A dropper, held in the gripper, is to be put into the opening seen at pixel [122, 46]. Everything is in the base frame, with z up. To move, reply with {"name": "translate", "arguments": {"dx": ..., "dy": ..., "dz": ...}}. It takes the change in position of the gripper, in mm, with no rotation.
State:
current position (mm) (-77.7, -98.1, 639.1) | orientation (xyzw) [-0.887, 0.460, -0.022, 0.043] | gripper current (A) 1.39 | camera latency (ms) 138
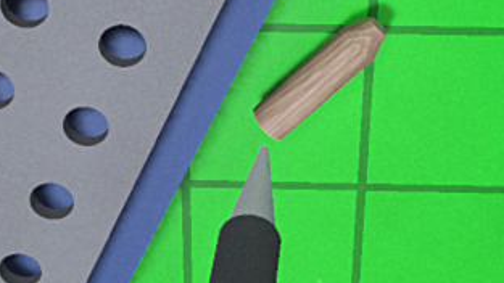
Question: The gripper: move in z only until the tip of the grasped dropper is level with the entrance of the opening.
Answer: {"name": "translate", "arguments": {"dx": 0.0, "dy": 0.0, "dz": -31.1}}

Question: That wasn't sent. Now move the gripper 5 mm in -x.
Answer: {"name": "translate", "arguments": {"dx": -5.0, "dy": 0.0, "dz": 0.0}}
